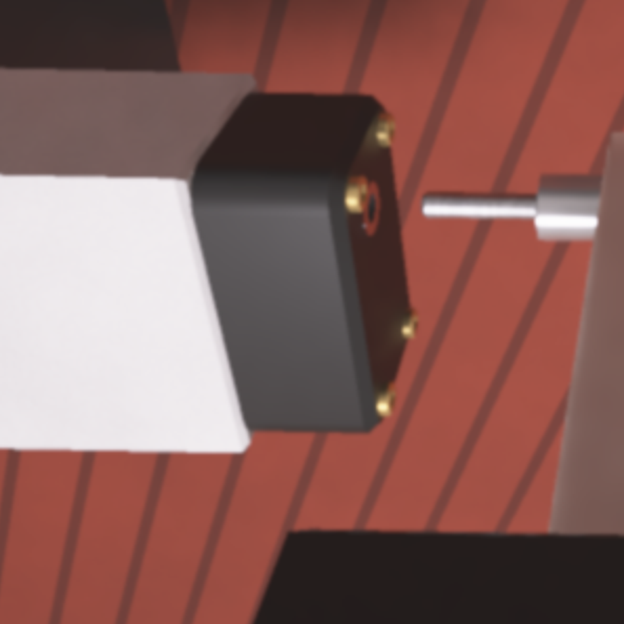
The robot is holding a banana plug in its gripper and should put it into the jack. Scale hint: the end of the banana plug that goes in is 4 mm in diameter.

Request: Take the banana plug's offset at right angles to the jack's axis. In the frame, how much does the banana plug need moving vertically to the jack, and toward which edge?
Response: 0.9 mm, toward the bottom edge

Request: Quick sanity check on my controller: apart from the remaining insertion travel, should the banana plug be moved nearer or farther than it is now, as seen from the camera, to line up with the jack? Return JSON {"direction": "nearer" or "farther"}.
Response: {"direction": "nearer"}

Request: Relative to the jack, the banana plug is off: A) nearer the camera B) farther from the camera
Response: B
